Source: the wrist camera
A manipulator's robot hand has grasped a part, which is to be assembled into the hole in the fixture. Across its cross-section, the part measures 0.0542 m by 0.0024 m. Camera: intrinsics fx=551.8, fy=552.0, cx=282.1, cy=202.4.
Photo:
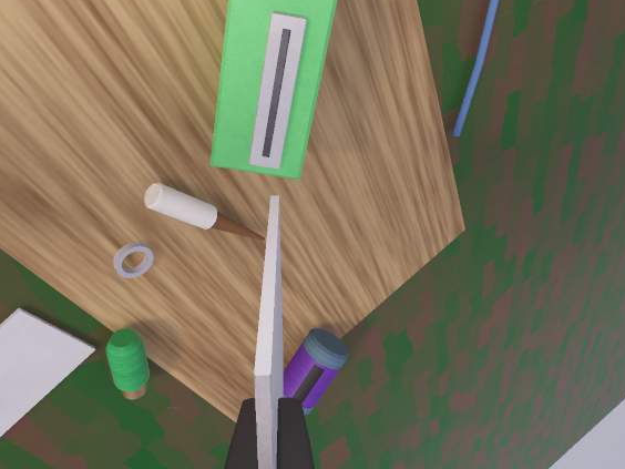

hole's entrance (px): [275, 96]
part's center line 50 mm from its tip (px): [273, 390]
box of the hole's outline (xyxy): [261, 28, 291, 157]
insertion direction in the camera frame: [0.03, -0.50, 0.86]
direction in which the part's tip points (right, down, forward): [0.01, -0.32, 0.95]
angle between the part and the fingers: 0 degrees
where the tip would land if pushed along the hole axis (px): [285, 155]
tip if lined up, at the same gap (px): [262, 204]
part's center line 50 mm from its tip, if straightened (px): [268, 424]

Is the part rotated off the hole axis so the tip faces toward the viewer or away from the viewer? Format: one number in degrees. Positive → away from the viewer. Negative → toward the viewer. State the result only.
11

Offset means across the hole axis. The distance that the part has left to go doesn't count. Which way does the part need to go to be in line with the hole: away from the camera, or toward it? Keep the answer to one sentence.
It needs to go toward the camera.

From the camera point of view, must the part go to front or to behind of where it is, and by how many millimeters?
To front, 26.2 mm

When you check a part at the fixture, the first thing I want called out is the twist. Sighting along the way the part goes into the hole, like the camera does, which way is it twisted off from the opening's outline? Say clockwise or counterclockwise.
counterclockwise

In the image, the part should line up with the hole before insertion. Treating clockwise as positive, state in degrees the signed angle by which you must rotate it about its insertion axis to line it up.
+11°

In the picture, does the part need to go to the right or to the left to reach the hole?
It needs to go to the left.

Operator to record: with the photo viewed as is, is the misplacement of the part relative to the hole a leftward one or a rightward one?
Rightward
